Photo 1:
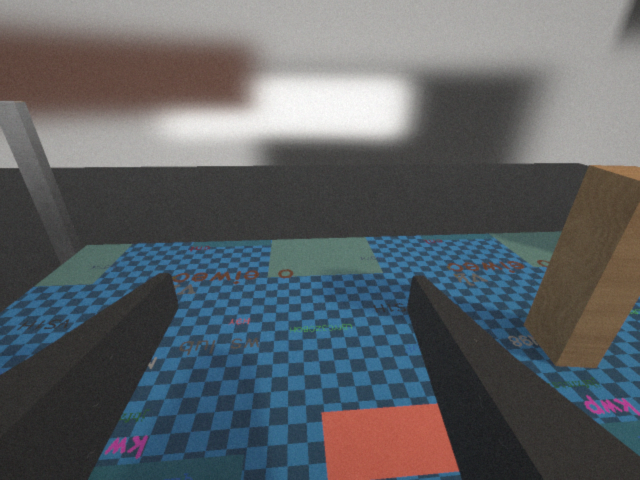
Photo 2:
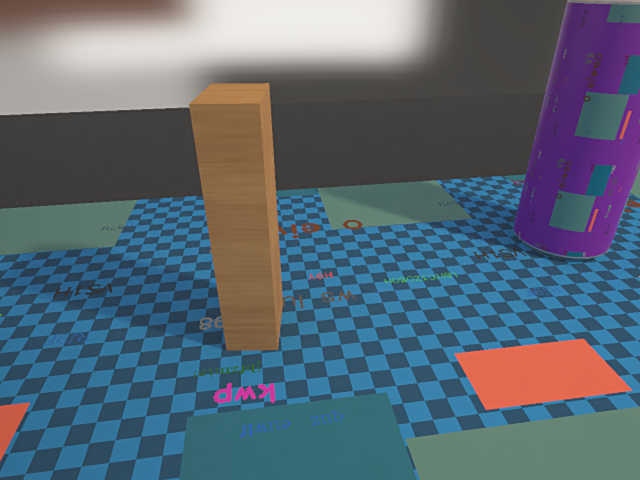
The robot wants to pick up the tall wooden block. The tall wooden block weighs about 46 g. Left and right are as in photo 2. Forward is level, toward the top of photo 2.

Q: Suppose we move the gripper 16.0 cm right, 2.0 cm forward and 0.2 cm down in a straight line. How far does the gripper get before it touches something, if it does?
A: All the way
